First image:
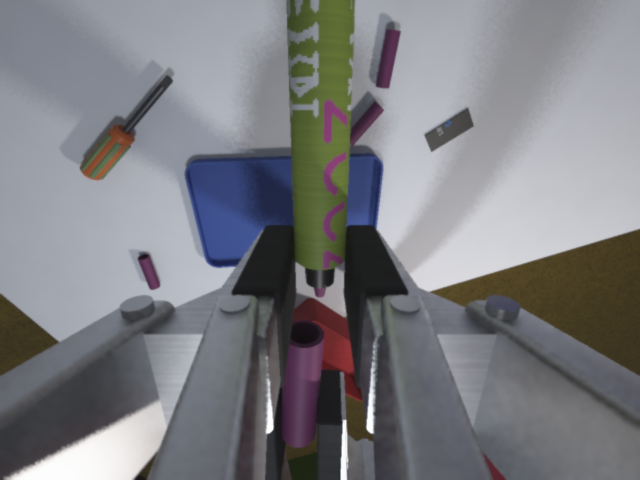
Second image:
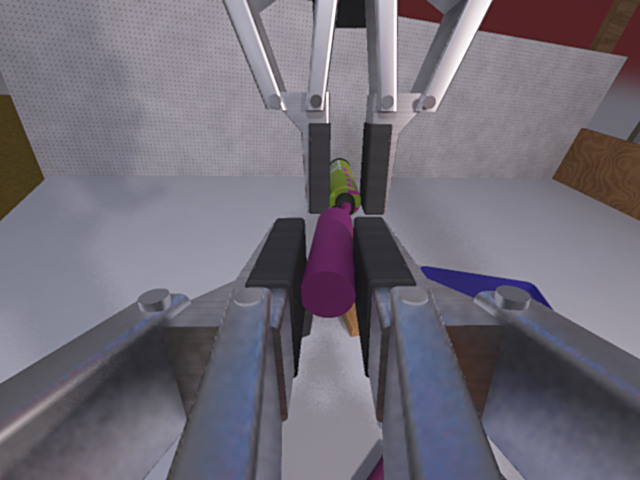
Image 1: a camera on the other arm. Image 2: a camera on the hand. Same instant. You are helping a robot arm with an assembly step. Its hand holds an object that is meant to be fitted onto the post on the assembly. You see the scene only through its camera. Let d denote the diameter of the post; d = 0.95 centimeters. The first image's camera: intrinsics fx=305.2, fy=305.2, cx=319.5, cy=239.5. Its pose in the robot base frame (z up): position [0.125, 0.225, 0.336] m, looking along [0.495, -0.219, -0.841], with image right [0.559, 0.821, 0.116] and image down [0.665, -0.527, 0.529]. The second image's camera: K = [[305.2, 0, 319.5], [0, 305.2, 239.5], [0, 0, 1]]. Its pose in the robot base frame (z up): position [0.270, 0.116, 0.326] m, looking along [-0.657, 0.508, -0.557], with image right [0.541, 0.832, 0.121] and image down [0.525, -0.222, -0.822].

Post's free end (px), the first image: (319, 294)
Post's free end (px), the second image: (346, 211)
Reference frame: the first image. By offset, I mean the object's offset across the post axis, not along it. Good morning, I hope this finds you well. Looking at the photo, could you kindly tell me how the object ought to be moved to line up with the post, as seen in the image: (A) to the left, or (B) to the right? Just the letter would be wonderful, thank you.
B
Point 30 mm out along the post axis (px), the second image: (351, 240)
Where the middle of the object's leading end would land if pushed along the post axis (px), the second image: (334, 211)
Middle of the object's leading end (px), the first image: (303, 332)
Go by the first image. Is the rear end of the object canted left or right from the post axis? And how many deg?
Left, 3°
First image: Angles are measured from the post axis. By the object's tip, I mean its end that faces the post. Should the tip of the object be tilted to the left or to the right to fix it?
The tip should be tilted to the left.
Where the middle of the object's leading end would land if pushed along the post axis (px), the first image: (303, 294)
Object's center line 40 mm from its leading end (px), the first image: (299, 416)
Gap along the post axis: 14.8 mm
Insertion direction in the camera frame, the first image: [0.00, -0.92, -0.38]
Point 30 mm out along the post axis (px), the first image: (319, 368)
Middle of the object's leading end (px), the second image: (334, 224)
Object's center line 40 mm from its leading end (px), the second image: (328, 279)
